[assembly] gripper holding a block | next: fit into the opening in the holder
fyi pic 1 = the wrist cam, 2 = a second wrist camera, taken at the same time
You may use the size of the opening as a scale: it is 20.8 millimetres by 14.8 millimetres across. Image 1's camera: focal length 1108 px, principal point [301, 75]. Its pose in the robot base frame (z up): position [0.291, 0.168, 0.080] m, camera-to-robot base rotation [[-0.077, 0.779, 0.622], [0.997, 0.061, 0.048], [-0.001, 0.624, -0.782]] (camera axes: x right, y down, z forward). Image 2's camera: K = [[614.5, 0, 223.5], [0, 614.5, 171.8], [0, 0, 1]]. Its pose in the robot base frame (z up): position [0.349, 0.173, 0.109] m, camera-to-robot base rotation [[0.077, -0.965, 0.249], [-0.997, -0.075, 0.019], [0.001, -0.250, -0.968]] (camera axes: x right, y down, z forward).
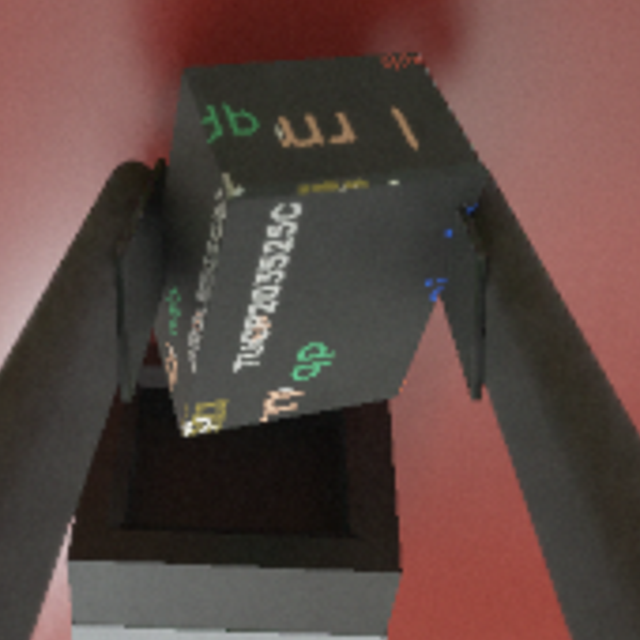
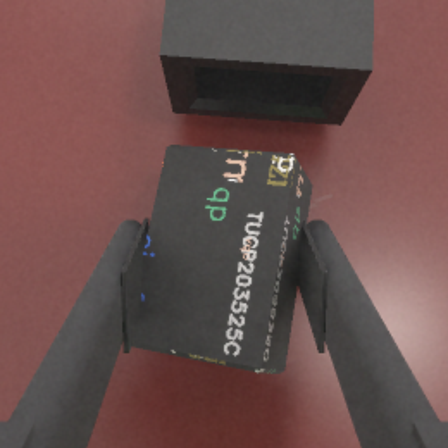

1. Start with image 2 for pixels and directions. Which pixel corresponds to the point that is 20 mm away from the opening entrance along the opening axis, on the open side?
[252, 219]
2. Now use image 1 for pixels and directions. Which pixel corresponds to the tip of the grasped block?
[269, 354]
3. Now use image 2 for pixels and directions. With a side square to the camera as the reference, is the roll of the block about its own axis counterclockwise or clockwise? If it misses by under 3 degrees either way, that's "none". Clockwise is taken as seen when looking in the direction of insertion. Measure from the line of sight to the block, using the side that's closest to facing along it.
counterclockwise
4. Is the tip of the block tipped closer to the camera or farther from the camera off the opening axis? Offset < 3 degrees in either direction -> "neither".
neither
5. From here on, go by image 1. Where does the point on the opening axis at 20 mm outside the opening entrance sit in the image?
[251, 314]
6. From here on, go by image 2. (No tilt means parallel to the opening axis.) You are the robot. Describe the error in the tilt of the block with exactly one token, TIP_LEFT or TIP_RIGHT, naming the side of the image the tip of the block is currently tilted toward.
TIP_RIGHT
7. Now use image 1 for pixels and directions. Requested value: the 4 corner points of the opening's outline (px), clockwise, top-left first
[141, 378], [346, 388], [351, 524], [123, 514]
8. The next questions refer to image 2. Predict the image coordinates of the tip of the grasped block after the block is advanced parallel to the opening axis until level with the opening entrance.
[247, 100]
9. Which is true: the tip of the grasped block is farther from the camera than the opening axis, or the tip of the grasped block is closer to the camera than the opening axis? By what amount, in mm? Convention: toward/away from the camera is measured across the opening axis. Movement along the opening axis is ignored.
farther, 3.1 mm
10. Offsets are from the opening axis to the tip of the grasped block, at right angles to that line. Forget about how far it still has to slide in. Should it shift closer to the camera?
Yes
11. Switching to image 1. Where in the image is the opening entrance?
[241, 447]
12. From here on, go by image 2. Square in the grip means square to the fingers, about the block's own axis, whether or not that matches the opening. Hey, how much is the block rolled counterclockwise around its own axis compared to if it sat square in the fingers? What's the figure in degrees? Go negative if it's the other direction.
18
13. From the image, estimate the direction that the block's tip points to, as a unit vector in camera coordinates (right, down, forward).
[0.18, -0.95, 0.26]
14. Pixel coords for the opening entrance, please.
[260, 94]
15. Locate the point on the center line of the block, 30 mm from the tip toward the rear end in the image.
[206, 358]
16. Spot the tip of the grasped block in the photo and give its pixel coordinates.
[242, 162]
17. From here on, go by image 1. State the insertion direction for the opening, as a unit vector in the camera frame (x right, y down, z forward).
[-0.08, 0.78, 0.62]
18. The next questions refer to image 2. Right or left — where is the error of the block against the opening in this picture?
Left
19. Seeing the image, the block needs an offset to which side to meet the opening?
The right
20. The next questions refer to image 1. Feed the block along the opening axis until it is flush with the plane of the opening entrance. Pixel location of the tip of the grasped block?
[263, 420]
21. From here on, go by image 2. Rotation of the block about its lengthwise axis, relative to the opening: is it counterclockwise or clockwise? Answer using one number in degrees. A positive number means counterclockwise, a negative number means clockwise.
18
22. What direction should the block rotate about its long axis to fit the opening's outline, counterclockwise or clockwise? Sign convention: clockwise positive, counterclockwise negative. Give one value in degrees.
18
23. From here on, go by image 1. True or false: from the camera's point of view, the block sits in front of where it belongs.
False
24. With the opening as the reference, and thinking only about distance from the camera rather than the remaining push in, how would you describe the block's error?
Further from the camera than the target
